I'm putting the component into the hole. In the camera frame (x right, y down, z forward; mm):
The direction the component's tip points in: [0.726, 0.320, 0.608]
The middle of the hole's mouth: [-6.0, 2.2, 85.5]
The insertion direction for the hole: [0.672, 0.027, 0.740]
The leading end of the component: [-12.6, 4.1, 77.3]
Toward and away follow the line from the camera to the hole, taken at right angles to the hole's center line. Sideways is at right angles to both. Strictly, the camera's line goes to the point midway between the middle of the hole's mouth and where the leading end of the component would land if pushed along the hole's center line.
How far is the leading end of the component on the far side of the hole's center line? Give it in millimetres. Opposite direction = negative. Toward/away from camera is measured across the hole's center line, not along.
-1
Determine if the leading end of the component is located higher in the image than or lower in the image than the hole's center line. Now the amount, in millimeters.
2 mm lower
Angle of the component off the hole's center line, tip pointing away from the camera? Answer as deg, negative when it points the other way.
-7.3
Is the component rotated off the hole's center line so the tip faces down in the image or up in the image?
Down
